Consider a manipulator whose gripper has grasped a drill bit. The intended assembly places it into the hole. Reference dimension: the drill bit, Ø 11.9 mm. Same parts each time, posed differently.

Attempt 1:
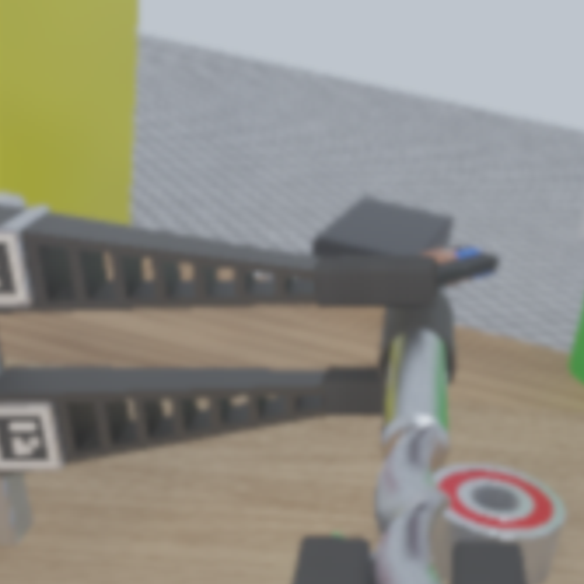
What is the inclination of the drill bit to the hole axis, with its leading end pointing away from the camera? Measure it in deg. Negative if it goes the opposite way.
3

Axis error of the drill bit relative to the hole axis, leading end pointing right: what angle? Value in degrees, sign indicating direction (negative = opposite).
0

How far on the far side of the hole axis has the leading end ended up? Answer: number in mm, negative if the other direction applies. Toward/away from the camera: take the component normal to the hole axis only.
-2.9

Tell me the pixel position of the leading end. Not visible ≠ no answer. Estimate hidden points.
(418, 354)

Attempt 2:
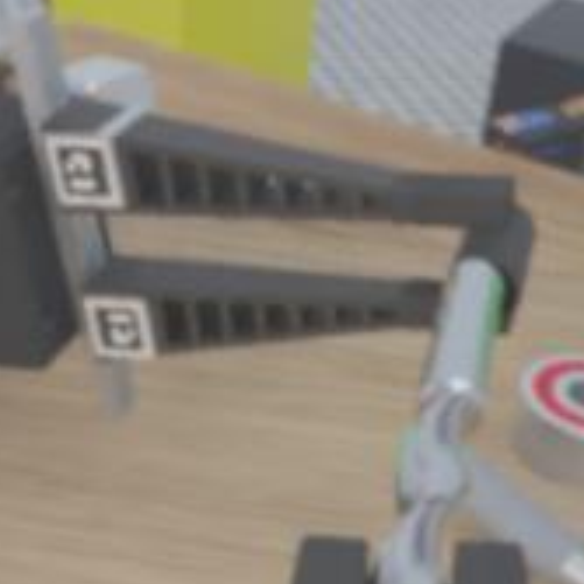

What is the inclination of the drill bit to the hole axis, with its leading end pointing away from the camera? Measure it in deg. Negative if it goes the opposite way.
4

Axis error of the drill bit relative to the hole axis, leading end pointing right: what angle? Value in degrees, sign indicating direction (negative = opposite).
-3

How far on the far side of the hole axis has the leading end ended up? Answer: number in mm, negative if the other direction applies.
-7.1

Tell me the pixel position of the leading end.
(474, 285)

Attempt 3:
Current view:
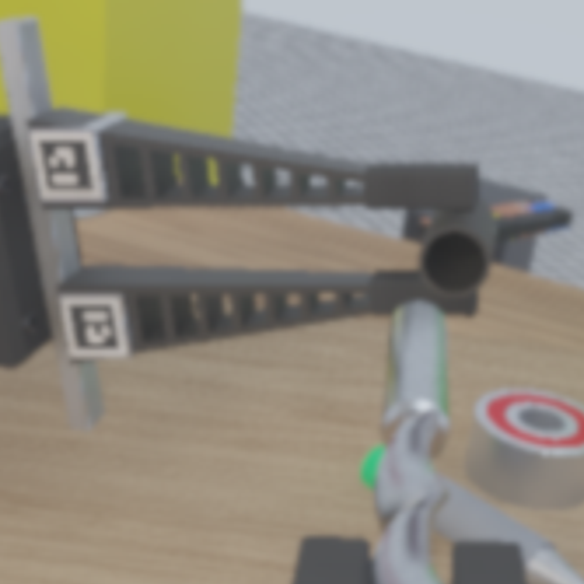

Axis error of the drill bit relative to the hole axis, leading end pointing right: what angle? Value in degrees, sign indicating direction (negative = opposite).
-5

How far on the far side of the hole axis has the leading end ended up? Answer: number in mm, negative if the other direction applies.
6.6

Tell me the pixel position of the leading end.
(418, 326)

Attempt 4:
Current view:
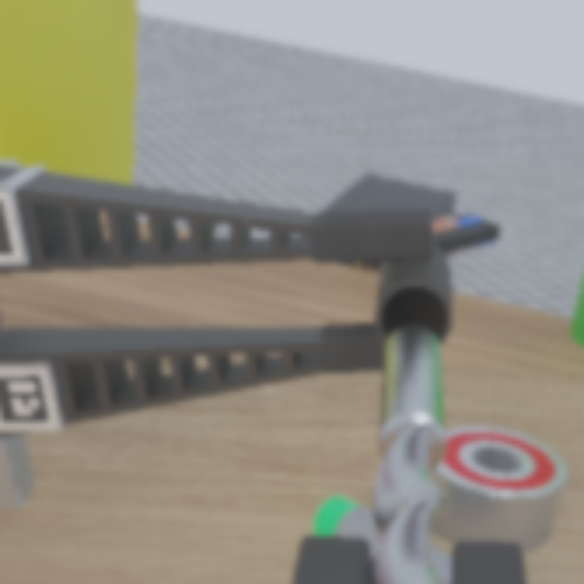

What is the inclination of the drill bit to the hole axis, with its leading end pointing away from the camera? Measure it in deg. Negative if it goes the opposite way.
3

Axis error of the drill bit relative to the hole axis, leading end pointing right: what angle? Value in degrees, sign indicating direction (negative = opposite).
-1

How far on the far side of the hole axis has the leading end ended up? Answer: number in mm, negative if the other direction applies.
5.2

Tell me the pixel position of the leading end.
(413, 351)

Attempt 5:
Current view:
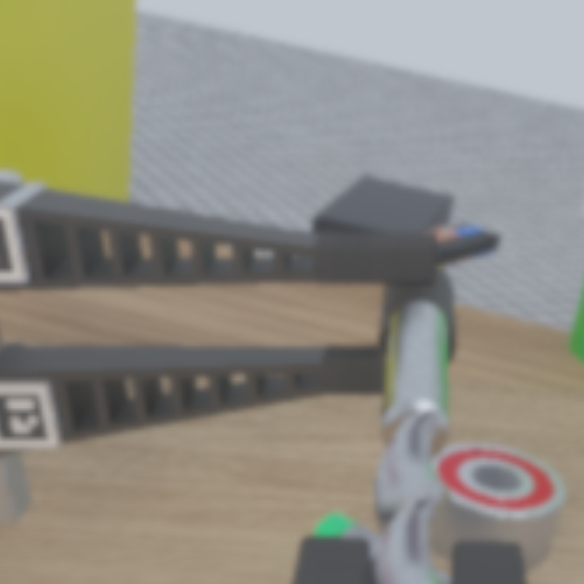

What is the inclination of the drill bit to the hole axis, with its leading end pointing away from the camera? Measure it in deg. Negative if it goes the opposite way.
0

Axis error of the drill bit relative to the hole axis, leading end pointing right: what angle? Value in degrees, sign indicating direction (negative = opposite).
0

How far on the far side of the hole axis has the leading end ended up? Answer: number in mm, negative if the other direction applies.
-4.3

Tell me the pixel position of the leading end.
(418, 326)

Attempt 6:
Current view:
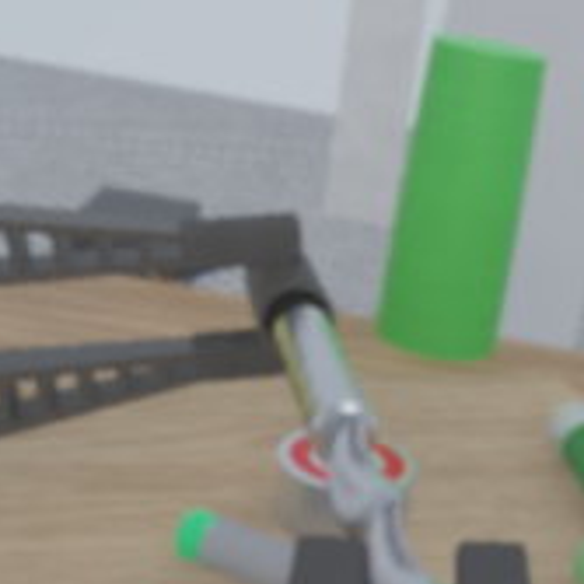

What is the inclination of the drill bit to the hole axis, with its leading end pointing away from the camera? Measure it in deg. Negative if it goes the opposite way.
0

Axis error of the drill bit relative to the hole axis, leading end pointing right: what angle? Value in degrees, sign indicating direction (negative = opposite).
0

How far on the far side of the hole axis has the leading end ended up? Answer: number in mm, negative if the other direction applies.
-0.6

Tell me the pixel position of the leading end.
(302, 332)

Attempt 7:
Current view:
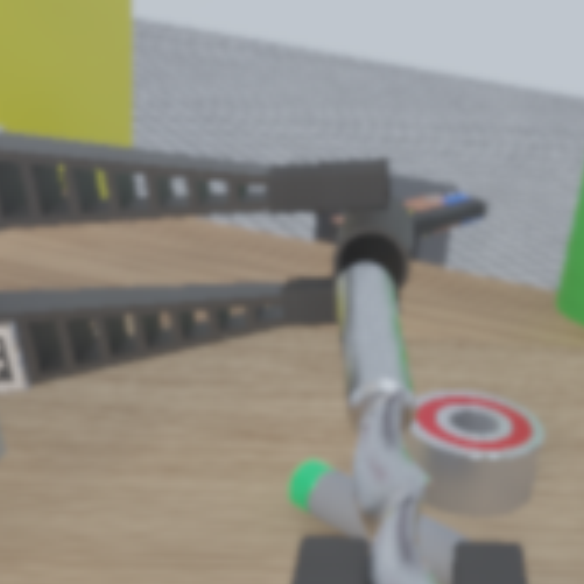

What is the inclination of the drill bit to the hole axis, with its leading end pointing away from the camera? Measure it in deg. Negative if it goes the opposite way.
-4

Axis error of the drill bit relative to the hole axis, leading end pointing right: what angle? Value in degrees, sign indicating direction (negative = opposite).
-7

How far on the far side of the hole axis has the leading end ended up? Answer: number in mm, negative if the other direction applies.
1.7

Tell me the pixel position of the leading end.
(364, 289)

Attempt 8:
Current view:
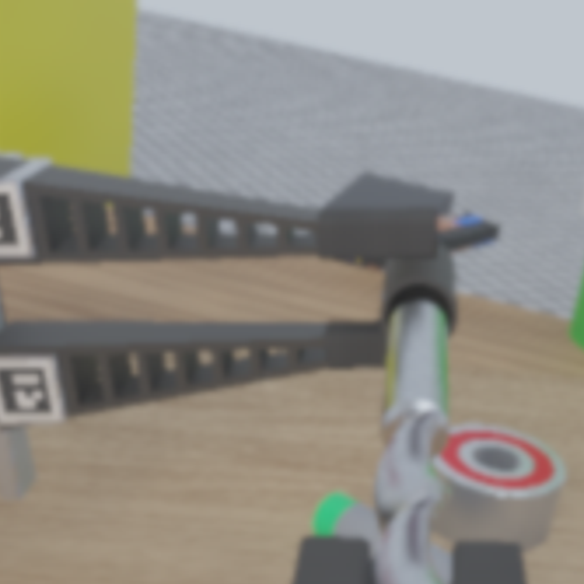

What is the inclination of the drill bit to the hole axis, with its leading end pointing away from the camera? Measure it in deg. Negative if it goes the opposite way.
0

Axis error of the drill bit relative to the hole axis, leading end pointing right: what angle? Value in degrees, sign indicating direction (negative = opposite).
0

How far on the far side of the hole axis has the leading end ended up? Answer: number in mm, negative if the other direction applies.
0.0

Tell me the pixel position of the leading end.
(418, 326)
